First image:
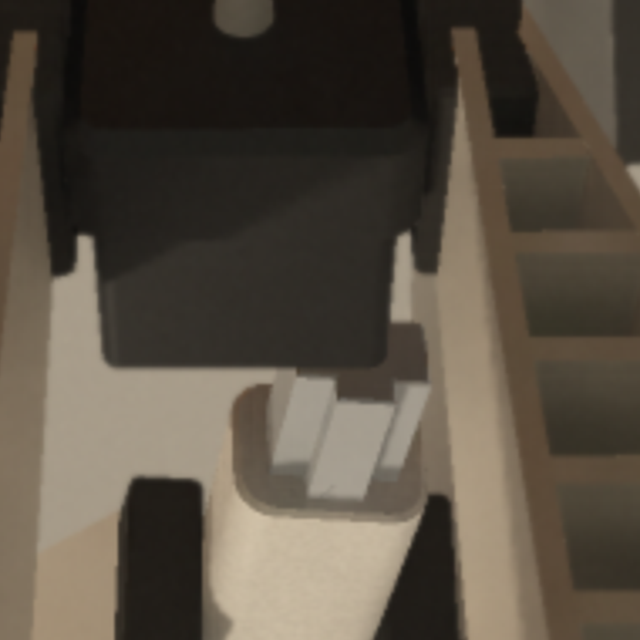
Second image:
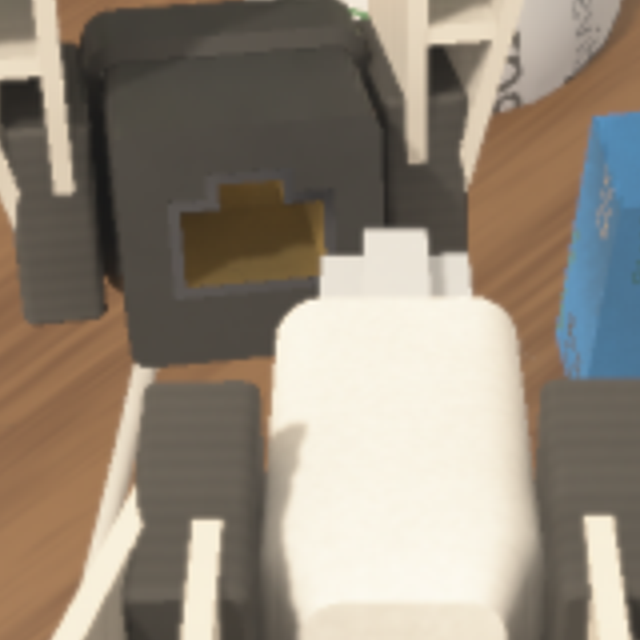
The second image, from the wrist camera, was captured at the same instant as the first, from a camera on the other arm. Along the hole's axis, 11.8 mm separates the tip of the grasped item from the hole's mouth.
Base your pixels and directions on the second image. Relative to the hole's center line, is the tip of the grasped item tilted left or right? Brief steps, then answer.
Tip at (395, 291)
30 mm back along its center line: (399, 481)
If it were straight, that would be at (463, 481)
The difference has a component of 61.8 px left
At about 14.52 px/mm, that's 61.8 / 14.52 = 4.3 mm
Its tail end leans asin(4.3 / 30) = 8° that way, so its tip points right
Answer: right
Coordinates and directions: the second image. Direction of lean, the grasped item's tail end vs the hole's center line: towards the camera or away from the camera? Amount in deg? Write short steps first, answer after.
If it were straight, the grasped item would be seen about 28° from end-on
It's seen about 26° from end-on
Its tail end leans 28 - 26 = 2° towards the camera, so its tip points away from the camera
Answer: 2° towards
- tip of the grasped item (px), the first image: (361, 348)
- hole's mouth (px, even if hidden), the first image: (242, 258)
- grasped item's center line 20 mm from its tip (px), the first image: (319, 478)
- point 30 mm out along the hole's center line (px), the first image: (242, 464)
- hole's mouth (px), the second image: (253, 244)
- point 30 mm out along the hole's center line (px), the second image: (297, 416)
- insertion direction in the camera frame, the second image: [-0.16, -0.49, 0.86]
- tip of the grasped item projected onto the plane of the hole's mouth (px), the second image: (372, 230)
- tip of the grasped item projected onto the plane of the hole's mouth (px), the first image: (367, 260)
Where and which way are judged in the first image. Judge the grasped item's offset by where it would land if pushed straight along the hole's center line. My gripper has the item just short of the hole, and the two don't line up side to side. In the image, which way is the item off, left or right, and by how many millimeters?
Right, 10.1 mm
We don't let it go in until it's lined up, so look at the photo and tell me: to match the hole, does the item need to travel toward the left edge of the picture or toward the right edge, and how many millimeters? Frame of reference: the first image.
Toward the left edge, 10.1 mm
